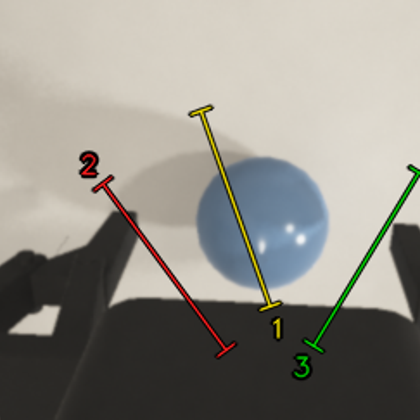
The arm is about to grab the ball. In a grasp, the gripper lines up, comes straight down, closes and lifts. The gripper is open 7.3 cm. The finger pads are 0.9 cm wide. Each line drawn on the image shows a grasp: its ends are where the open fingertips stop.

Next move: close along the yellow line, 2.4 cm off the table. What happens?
It's held firmly, and lifts cleanly.
